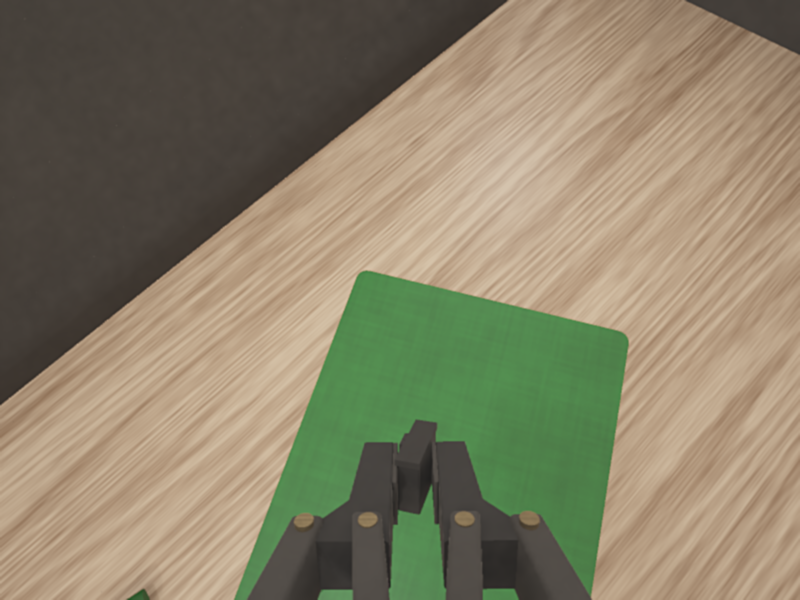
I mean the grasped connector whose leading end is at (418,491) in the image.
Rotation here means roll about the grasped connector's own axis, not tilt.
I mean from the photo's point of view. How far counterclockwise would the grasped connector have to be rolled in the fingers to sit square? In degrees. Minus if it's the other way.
17
